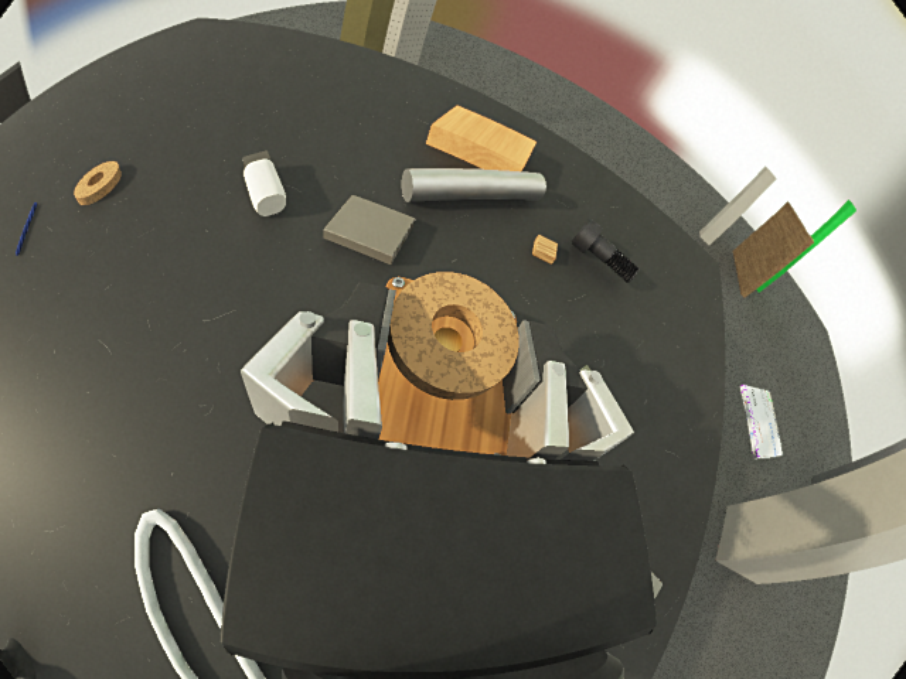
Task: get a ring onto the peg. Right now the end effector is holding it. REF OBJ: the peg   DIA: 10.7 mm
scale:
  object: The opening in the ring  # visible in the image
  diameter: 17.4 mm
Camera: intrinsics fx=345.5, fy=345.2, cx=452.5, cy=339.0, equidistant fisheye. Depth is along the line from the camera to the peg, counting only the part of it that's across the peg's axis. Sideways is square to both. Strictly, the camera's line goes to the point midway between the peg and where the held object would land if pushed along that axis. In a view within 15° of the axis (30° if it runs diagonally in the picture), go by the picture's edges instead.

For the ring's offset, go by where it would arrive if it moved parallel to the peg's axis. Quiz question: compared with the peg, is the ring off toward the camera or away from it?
Toward it
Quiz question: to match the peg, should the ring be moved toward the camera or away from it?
Away from it
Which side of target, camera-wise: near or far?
Near.
